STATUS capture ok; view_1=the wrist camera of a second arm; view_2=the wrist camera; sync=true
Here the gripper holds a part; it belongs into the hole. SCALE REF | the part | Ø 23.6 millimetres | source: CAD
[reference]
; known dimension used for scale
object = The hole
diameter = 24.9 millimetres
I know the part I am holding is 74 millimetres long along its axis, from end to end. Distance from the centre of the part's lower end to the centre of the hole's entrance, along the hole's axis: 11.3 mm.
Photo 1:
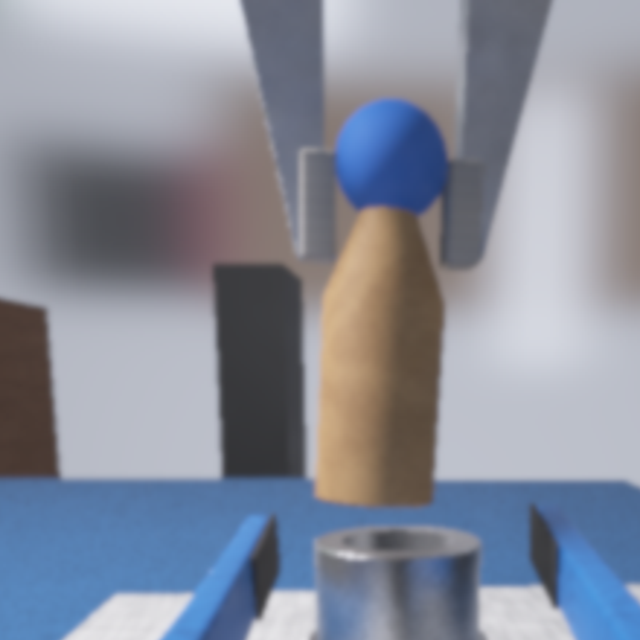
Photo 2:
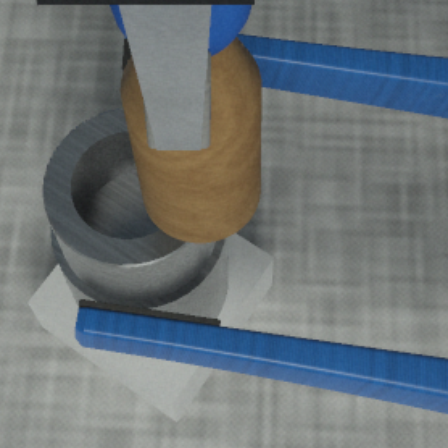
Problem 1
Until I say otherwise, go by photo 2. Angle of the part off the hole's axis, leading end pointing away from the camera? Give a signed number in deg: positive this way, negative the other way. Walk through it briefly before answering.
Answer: Leading end at (201, 189)
10 mm back along its center line: (199, 165)
If it were straight, that would be at (199, 168)
The difference has a component of 3.0 px away from the camera
At about 4.8 px/mm, that's 3.0 / 4.8 = 0.6 mm
Its top leans asin(0.6 / 10) = 3° that way, so its leading end points toward the camera
=> -3

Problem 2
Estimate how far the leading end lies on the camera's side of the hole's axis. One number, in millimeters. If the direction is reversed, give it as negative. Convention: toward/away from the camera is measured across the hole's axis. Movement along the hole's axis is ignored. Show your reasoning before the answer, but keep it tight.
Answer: Photo 2: leading end at (201, 189), hole at (129, 183)
Photo 1: leading end at (374, 500), hole at (397, 539)
Let g be the gap along the axis, d the offset away from photo 2's camera, and s the offset to the right in photo 2
s ≈ 14.4 mm
In photo 2 it looks -4.4 mm out along the axis: 0.42 g + 0.91 d - 0.07 s = -4.4
In photo 1 it looks 7.9 mm out along the axis: 0.98 g + 0.05 d - 0.18 s = 7.9
Solving: g = 11.2 mm, d = -8.9 mm
=> 8.9

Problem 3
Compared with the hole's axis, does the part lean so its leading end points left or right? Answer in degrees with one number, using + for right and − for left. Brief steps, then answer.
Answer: Leading end at (201, 189)
10 mm back along its center line: (199, 165)
If it were straight, that would be at (199, 168)
The difference has a component of 0.2 px left
At about 5.27 px/mm, that's 0.2 / 5.27 = 0.0 mm
Its top leans asin(0.0 / 10) = 0° that way
=> 0

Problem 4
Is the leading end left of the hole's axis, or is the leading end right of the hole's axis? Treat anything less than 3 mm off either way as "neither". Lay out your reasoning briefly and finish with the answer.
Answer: Leading end at (201, 189), hole at (129, 183)
Gap along the axis ≈ 11.3 mm
Pushed straight in, it lands at (203, 211)
Its miss has a component of 68.9 px right
Scale that way ≈ 4.77 px/mm
Offset = 68.9 / 4.77 = 14.4 mm
=> Right
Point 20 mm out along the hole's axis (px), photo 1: (397, 449)
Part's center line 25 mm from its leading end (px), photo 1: (381, 372)
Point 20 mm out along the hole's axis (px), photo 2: (119, 141)
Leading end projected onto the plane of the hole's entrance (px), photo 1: (374, 555)

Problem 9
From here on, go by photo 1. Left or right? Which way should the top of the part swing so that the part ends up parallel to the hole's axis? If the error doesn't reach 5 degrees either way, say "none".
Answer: none
